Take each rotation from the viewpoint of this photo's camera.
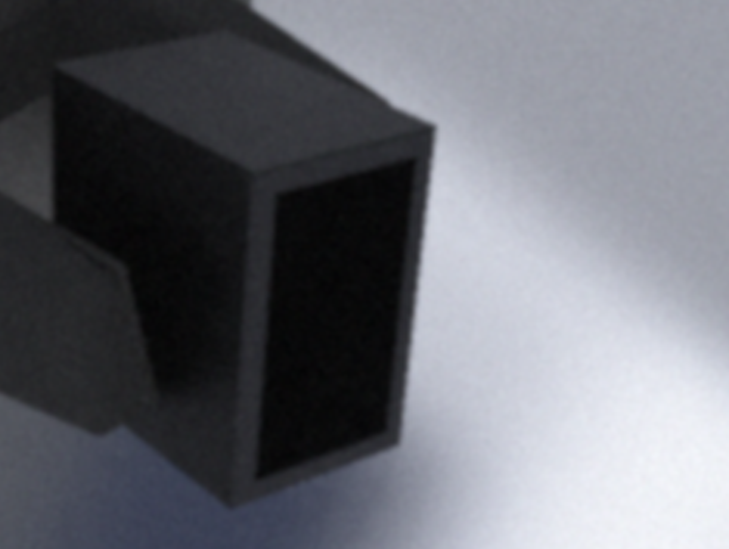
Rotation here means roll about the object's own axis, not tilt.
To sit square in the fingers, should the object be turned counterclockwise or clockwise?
Counterclockwise
